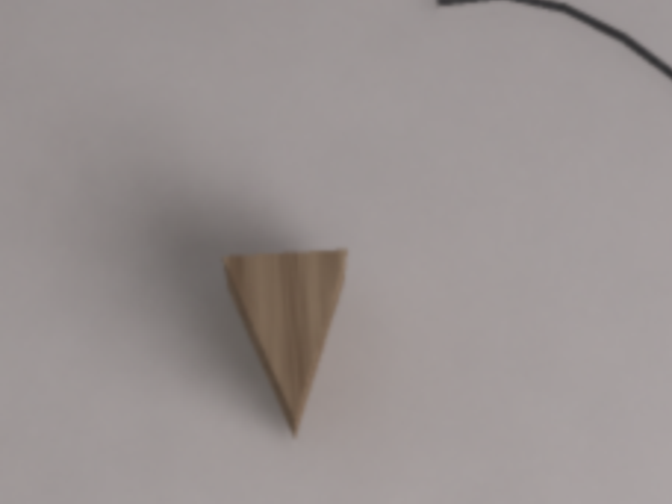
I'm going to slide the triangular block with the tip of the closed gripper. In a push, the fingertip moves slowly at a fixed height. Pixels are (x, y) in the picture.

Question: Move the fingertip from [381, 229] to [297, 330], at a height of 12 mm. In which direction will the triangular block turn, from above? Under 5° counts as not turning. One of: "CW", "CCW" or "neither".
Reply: CW
